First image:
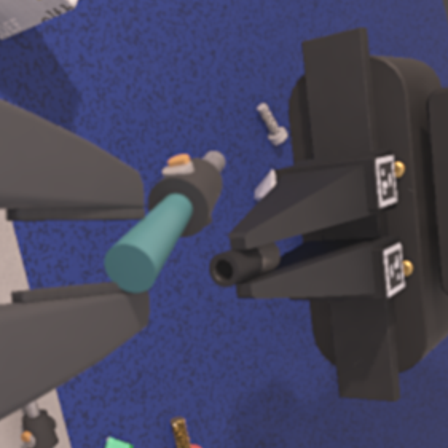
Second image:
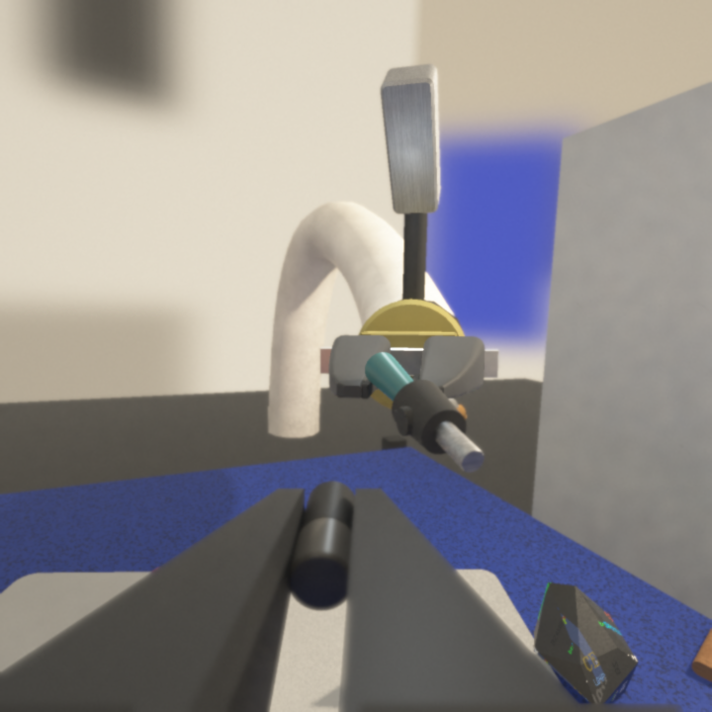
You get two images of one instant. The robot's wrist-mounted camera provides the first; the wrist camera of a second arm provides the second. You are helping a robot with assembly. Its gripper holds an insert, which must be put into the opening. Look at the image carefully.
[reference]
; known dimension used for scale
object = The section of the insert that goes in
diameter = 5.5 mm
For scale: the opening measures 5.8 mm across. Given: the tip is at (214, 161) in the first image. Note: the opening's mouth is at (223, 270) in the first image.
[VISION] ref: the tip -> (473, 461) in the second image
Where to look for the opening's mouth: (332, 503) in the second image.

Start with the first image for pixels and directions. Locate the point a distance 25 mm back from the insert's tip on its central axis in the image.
(181, 203)

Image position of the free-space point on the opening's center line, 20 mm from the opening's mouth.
(180, 286)

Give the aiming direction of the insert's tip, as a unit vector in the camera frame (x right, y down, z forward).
[0.36, -0.52, 0.77]

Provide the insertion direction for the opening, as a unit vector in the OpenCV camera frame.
[0.60, -0.23, 0.77]

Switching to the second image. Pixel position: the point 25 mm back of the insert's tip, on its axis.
(421, 409)

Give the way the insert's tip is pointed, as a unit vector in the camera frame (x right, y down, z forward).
[0.32, 0.34, -0.88]

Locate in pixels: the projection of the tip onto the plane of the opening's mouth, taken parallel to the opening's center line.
(481, 474)

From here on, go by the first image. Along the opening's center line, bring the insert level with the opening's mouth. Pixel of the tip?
(228, 159)

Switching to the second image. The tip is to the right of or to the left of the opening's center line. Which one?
right

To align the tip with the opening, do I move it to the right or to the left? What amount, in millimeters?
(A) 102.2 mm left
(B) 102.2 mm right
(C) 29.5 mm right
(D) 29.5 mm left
D

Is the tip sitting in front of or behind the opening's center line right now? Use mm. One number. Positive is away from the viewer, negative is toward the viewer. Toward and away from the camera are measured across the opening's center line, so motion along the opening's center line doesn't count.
-0.2

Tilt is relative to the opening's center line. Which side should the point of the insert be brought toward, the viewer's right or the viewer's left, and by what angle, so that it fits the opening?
The viewer's left, 16.1°

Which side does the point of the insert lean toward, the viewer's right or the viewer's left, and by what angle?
The viewer's right, 16.1°

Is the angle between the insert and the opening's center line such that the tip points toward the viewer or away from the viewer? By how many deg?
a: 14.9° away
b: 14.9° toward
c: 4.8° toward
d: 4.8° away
a
